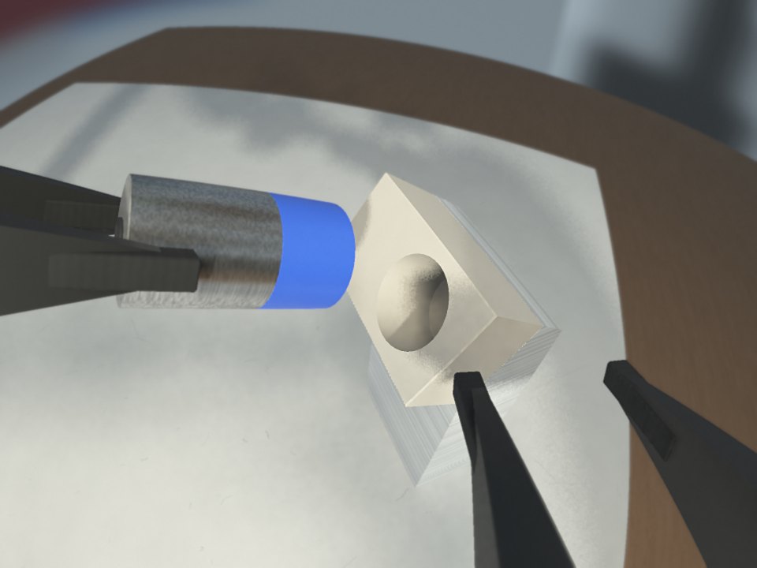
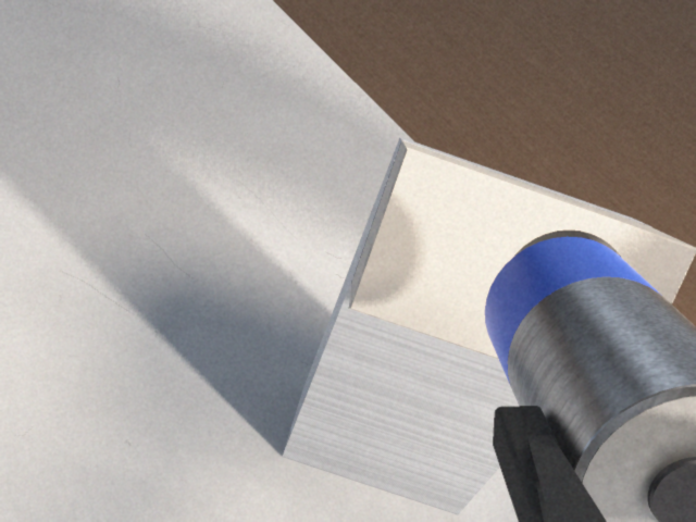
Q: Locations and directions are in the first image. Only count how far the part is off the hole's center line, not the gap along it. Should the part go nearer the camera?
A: Yes
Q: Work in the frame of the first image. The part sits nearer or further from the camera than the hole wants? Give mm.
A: Further, 7.9 mm.
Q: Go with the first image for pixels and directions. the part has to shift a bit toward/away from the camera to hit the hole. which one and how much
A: toward, 7.9 mm
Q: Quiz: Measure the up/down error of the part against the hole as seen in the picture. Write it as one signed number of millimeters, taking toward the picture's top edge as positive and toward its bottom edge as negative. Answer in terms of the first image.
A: +8.4 mm
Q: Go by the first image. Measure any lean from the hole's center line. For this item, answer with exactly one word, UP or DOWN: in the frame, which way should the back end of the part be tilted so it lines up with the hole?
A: UP
